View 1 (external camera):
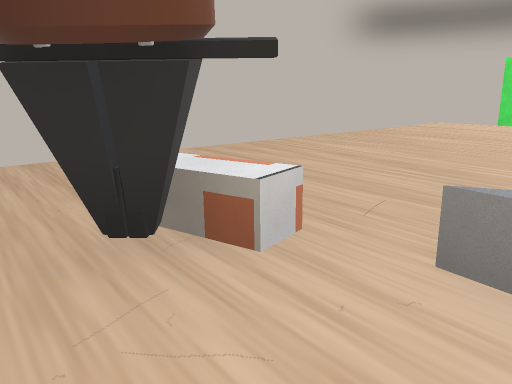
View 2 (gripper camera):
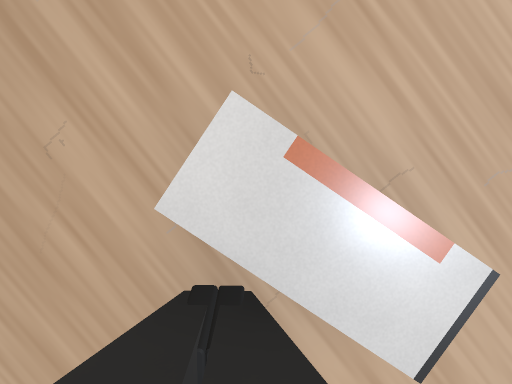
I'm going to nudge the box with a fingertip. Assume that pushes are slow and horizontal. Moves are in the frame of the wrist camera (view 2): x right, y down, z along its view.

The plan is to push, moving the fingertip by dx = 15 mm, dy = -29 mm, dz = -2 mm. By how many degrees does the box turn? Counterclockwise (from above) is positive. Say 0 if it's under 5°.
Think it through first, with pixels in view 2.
The push goes from (218, 305) to (266, 213).
In view 2, it goes mostly up.
The center of mass is at (317, 231). Projected to the push's height, it's at (311, 225).
The push's line passes left of the center of mass.
Pushing up, left of the center of mass, turns it clockwise.
Answer: -13
